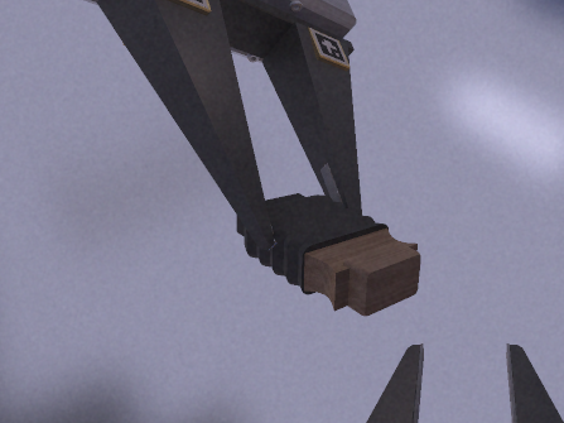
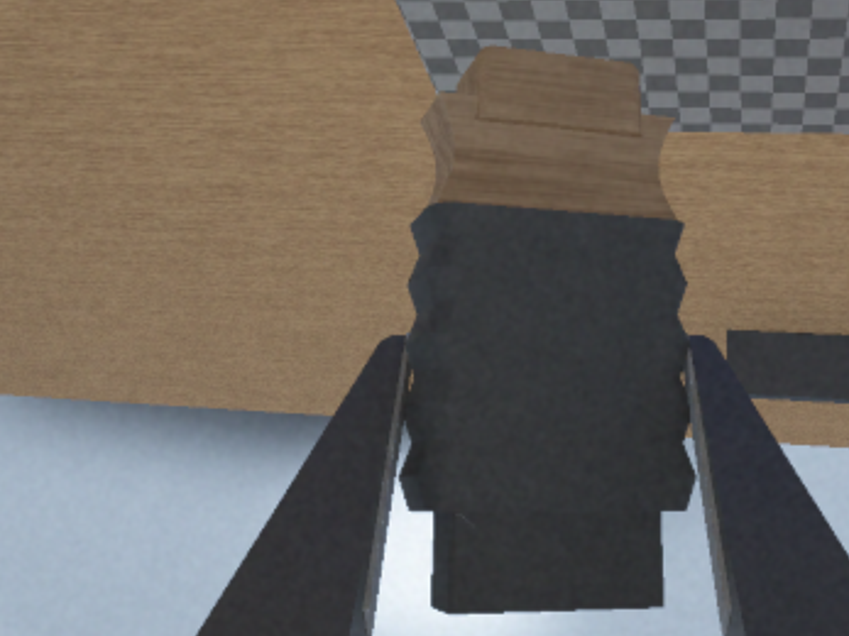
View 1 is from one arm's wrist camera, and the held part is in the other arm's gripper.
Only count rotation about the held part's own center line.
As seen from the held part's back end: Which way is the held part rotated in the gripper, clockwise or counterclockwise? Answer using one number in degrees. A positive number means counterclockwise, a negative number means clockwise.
-18.2

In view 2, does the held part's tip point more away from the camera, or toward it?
Away

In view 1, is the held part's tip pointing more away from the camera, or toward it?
Toward
